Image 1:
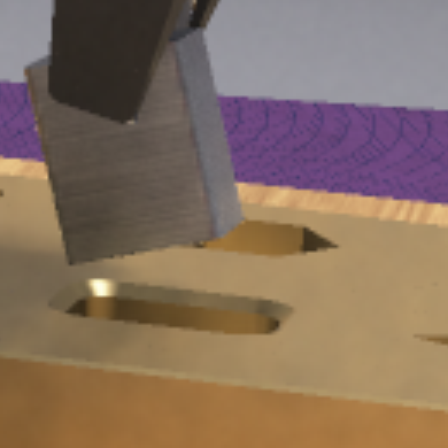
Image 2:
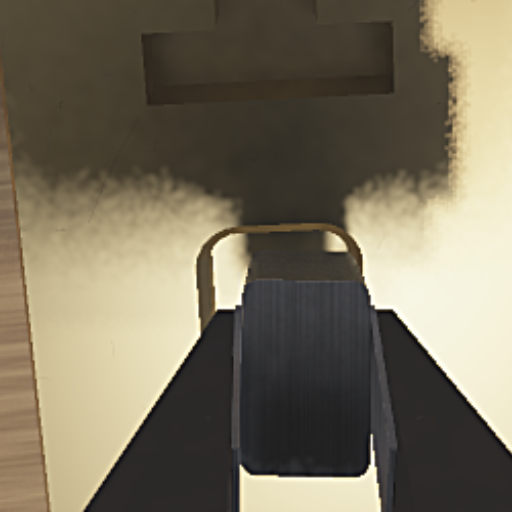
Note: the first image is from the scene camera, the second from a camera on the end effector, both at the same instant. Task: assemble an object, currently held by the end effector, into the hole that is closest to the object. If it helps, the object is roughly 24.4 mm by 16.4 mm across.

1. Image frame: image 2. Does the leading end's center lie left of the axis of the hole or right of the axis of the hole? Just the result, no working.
Right
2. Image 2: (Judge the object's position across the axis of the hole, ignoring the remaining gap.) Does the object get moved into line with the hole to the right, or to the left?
left
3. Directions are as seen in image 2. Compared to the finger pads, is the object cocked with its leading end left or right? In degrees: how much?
Right, 2°
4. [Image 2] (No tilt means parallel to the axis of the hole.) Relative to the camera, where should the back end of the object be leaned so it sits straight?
Away from the camera
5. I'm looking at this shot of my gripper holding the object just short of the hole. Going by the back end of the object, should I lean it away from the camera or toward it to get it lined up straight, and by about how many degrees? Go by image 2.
Away from the camera, 17°
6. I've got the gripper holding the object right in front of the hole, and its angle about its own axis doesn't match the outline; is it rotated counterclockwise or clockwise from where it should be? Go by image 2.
It's rotated 3° clockwise from where it should be.
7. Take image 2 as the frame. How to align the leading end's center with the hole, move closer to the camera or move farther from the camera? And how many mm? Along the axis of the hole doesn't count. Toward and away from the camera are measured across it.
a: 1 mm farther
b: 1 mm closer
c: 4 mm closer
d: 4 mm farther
d
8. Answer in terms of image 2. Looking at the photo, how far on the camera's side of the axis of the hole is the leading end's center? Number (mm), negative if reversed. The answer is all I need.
4
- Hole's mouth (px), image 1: [172, 307]
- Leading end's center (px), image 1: [156, 241]
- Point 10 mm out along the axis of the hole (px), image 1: [177, 241]
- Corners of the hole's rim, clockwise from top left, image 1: [54, 309], [86, 280], [287, 304], [262, 334]
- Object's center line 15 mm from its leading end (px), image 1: [134, 143]
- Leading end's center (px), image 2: [302, 330]
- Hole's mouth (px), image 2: [282, 325]
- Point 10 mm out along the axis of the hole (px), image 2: [283, 357]
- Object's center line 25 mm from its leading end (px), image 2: [305, 369]
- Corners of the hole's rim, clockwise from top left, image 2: [206, 239], [349, 233], [356, 407], [218, 413]
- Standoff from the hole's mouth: 9 mm
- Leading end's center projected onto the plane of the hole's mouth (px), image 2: [301, 303]
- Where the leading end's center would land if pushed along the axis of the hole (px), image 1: [152, 300]
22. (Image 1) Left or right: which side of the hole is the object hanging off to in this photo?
left
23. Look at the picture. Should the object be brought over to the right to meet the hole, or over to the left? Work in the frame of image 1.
right
